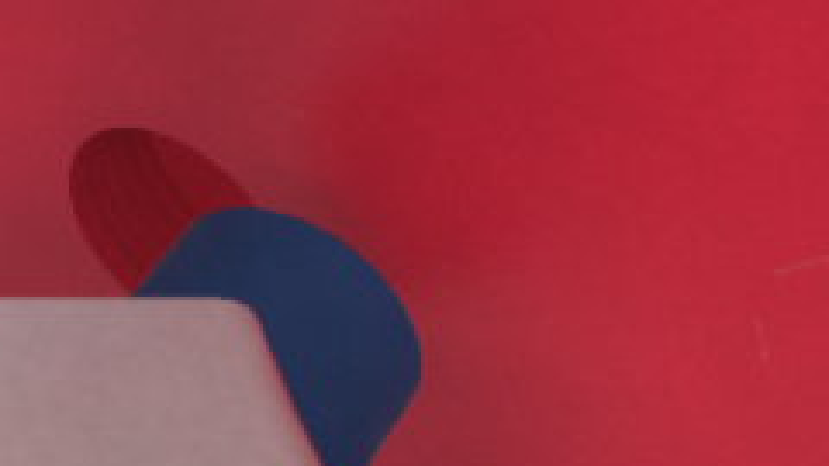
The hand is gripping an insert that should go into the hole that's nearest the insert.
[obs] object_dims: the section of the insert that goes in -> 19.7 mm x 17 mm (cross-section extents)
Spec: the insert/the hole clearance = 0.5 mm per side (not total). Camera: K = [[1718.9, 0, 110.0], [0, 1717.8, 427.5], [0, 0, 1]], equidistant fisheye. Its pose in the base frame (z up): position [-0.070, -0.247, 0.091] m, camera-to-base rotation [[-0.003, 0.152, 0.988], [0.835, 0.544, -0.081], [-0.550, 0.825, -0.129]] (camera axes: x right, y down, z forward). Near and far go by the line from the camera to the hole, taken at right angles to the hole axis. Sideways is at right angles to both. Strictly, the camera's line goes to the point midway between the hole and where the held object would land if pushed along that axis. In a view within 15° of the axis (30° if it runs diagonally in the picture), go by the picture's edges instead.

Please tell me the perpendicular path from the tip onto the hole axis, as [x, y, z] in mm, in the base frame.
[10.7, -11.0, 3.5]
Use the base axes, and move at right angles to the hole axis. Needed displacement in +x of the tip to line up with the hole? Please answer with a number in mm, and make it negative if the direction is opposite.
+10.7
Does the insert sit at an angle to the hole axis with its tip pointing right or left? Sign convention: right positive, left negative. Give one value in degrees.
-3
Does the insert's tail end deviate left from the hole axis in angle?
No
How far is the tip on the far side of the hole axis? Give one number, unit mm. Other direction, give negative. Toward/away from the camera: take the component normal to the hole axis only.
-12.8
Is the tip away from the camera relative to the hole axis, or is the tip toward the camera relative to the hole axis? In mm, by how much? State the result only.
Toward, 12.8 mm
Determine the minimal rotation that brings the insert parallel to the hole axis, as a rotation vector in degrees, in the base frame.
[3, 0, 1]
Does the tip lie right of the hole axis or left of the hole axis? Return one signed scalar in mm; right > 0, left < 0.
+9.2
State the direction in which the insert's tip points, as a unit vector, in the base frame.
[0.39, 0.04, -0.92]
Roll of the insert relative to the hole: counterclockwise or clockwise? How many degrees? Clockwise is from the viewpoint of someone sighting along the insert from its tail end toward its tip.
Counterclockwise, 3 degrees
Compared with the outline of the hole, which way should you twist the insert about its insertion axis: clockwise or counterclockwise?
Twist it clockwise.
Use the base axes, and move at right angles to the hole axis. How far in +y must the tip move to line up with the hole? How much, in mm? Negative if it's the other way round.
-11.0
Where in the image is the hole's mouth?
(174, 237)
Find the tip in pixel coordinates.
(300, 311)
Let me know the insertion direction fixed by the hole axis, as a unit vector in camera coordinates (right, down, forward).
[0.58, -0.65, 0.50]
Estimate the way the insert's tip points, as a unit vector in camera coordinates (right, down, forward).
[0.54, -0.68, 0.50]
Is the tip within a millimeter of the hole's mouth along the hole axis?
No
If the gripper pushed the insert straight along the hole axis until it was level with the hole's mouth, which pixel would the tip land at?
(359, 242)
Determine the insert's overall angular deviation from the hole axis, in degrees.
3 degrees
